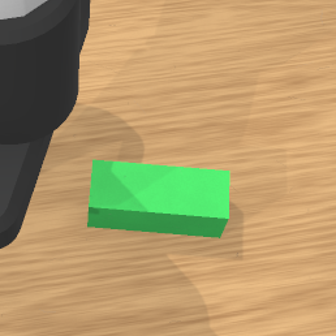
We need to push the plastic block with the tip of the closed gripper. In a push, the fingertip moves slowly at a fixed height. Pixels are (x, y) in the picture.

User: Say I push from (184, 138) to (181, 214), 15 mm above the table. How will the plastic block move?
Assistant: It slides, and turns clockwise by about 45° (seen from above).
